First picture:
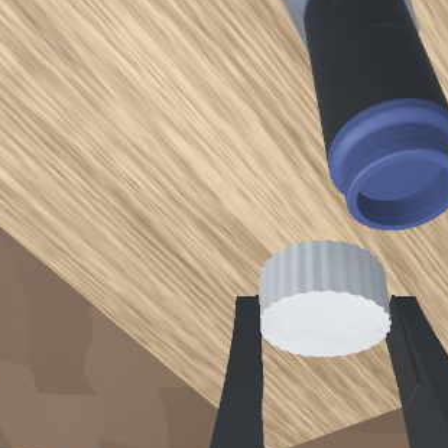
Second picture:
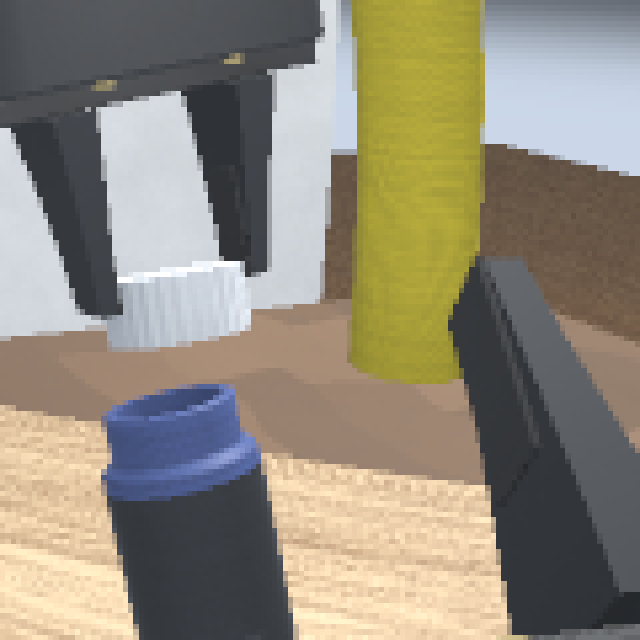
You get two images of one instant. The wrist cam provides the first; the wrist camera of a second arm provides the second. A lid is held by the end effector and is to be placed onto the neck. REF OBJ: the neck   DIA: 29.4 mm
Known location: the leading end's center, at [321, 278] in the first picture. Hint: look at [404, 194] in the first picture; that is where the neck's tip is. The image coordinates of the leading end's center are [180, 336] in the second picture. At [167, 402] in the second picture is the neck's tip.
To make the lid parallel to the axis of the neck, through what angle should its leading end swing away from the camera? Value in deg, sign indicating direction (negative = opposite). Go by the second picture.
2

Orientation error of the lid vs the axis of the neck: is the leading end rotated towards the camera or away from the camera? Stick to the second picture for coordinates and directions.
towards

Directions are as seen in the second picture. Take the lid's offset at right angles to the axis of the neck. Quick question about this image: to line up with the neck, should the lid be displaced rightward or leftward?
It should be displaced leftward.

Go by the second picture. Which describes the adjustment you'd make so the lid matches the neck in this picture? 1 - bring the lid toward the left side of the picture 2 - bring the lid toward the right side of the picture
1

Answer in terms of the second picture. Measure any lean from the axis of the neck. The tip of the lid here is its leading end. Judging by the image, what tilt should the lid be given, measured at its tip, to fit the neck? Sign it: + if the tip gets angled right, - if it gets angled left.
4°

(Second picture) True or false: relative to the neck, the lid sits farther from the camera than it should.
True

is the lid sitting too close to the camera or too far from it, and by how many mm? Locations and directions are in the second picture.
too far from the camera, 30.4 mm
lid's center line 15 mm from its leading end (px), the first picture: [323, 324]
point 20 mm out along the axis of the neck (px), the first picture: [421, 255]
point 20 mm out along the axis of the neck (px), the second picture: [147, 314]
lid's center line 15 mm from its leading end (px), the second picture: [170, 275]
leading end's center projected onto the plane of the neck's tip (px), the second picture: [188, 372]
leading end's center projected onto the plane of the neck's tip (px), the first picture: [318, 254]

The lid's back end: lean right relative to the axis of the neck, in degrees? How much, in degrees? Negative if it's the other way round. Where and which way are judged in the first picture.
-4

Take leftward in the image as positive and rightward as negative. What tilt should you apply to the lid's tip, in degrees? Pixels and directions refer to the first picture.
4°

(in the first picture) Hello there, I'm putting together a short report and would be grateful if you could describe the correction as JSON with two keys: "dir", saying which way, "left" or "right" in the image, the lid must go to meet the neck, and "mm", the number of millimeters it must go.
{"dir": "right", "mm": 25.7}
